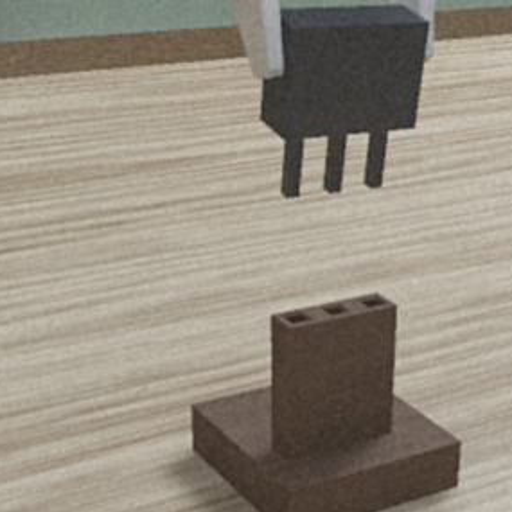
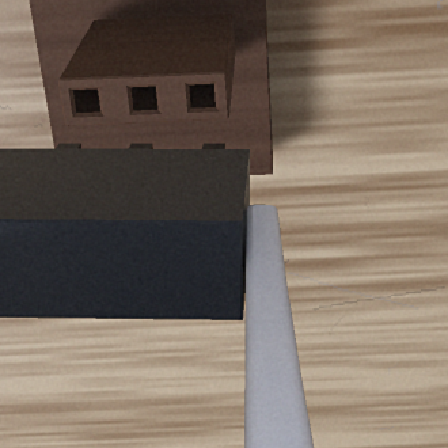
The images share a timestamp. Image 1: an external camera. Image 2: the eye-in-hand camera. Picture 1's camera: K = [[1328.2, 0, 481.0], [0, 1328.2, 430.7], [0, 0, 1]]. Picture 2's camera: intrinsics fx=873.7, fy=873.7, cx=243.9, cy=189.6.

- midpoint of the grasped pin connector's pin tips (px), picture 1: (331, 190)
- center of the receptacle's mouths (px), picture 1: (335, 309)
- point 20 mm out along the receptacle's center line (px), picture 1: (336, 239)
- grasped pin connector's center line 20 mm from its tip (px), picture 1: (339, 116)
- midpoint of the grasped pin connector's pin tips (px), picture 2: (142, 153)
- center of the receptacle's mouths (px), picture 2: (144, 99)
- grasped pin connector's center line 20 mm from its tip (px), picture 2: (122, 195)
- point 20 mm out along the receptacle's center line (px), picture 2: (130, 140)
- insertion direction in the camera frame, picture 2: [0.02, -0.47, 0.88]
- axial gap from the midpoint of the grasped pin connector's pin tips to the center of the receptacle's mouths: 36 mm
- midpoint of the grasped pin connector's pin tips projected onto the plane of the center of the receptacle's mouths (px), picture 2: (164, 77)
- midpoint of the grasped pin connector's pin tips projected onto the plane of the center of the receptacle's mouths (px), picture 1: (329, 318)

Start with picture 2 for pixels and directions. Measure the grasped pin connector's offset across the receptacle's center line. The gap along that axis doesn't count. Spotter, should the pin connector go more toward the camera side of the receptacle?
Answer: No

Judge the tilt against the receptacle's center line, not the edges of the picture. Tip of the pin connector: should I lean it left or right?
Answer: Left.

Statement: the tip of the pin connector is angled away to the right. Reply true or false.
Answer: true

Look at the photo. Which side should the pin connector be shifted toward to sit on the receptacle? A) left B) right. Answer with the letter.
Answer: A

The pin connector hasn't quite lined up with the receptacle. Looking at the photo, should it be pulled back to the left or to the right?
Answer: It should be pulled back to the left.

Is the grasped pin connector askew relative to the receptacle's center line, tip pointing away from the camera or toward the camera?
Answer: away

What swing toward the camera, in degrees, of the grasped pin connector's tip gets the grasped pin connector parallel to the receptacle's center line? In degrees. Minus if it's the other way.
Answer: 6.9
